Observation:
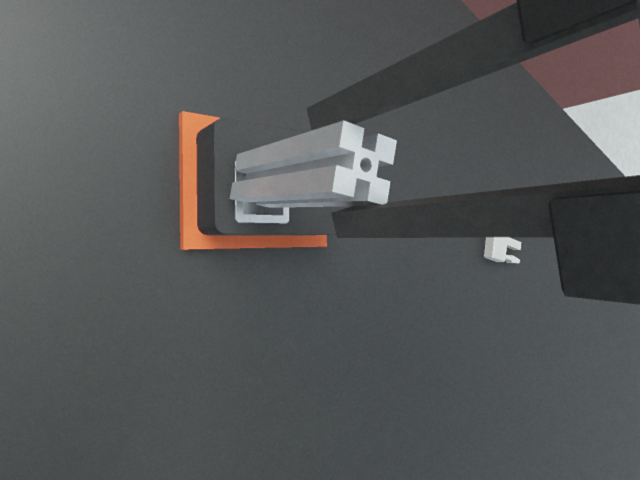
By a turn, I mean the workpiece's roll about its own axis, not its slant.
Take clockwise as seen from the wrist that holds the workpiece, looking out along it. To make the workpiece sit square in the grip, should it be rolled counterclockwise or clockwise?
counterclockwise
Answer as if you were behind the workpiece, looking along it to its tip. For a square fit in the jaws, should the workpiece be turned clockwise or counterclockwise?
counterclockwise
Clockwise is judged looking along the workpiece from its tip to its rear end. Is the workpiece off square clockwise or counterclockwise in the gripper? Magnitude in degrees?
25 degrees counterclockwise
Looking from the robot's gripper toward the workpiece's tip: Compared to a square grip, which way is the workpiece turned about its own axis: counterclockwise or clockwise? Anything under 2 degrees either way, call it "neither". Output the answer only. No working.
clockwise
